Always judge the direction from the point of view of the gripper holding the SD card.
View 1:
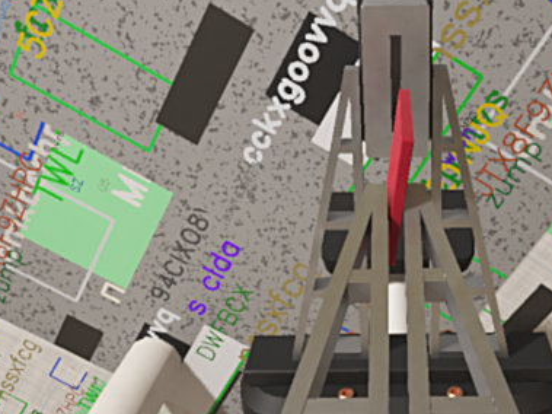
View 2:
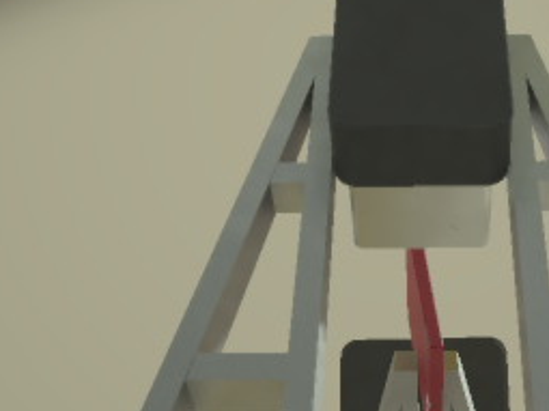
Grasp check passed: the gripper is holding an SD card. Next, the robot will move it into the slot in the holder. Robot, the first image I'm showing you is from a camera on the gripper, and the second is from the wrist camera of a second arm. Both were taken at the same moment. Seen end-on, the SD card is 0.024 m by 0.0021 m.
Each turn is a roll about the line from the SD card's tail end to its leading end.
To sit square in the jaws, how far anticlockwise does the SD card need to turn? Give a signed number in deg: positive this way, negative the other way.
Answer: 9
